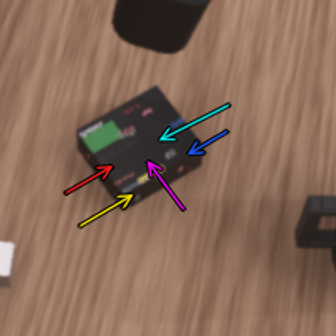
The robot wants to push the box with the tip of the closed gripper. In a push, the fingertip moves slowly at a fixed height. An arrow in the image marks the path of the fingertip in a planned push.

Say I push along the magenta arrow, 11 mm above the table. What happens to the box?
It slides along with almost no turn.
